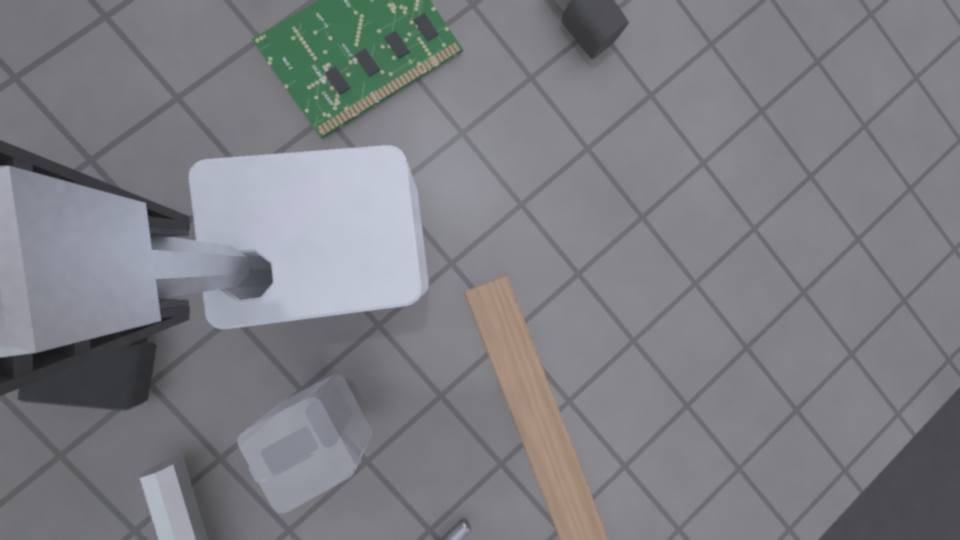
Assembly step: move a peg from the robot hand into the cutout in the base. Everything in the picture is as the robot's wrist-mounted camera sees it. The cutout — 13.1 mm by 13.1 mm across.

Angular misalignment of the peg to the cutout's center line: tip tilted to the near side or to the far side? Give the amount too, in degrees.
11° to the far side
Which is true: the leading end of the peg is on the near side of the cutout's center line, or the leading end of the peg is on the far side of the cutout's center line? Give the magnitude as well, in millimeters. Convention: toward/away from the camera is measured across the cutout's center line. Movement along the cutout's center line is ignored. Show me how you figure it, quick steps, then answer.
Tip at [224, 267], cutout at [246, 275]
Gap along the axis ≈ 1.7 mm
Pushed straight in, it lands at [228, 267]
Its miss has a component of 17.9 px to the far side
Scale that way ≈ 3.85 px/mm
Offset = 17.9 / 3.85 = 4.6 mm
Answer: 4.6 mm to the far side
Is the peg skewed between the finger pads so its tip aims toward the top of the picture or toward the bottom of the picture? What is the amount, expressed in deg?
0°
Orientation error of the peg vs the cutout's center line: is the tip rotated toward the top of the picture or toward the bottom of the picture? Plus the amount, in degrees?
1° up
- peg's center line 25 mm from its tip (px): [172, 267]
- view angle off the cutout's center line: 29°
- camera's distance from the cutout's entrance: 11.7 cm
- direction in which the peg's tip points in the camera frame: [-0.30, -0.01, 0.95]
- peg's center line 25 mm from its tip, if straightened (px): [143, 265]
